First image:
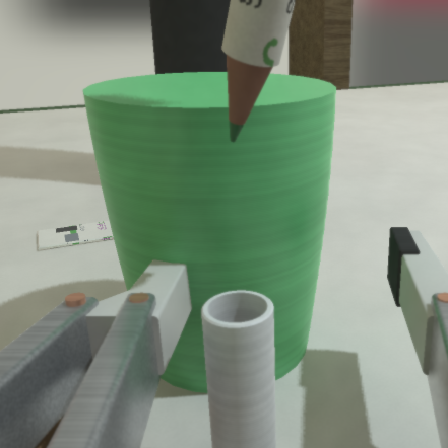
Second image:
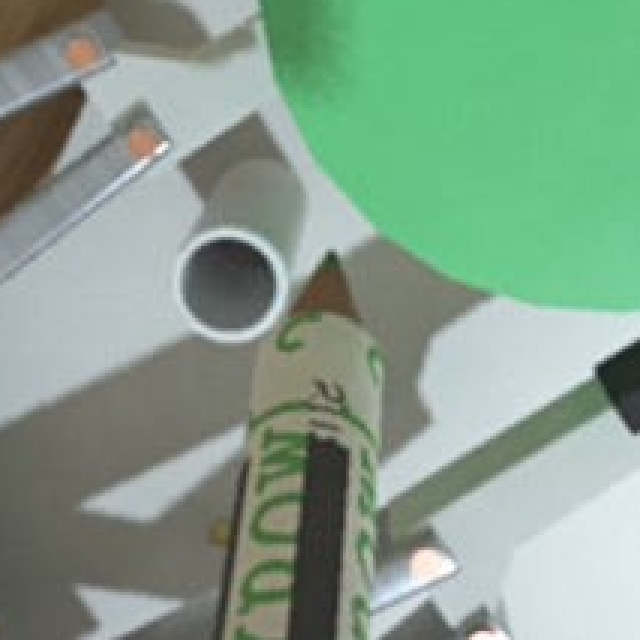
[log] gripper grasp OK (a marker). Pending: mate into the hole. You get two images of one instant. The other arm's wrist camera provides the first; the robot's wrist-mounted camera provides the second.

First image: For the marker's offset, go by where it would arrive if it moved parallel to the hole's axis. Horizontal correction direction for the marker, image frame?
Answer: left
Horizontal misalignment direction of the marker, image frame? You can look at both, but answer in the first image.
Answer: right
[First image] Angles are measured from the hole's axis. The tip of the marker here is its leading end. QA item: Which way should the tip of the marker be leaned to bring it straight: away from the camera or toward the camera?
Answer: The tip should be leaned 13° toward the camera.
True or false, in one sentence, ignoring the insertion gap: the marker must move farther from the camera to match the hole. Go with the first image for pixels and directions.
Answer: False, it must not move farther from the camera.
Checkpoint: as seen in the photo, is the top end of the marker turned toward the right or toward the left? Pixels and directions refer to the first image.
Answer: right
